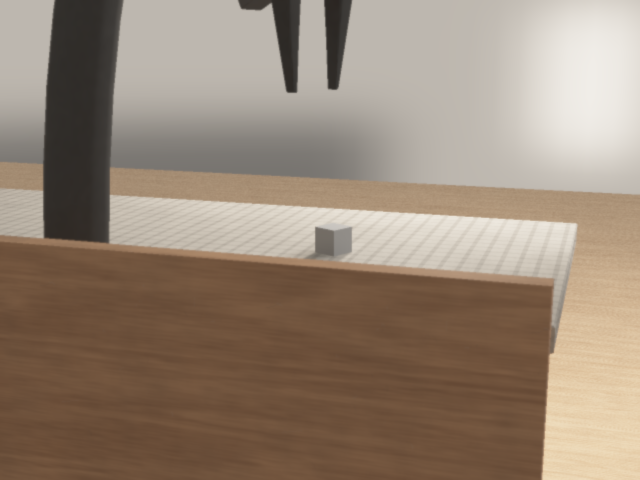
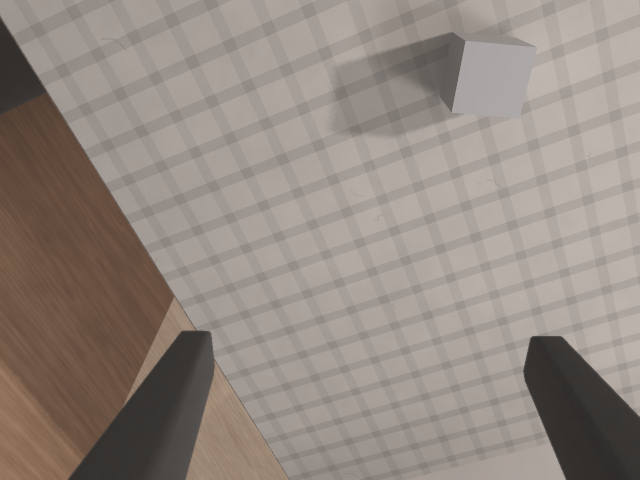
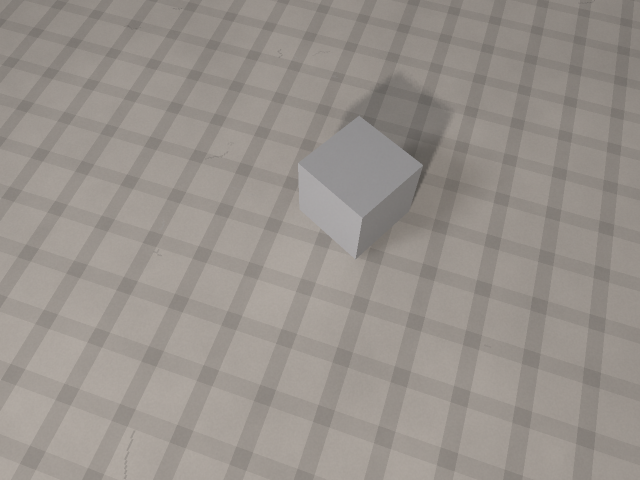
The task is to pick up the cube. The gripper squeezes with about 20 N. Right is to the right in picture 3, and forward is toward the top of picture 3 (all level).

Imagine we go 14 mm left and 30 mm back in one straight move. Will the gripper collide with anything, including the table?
No.
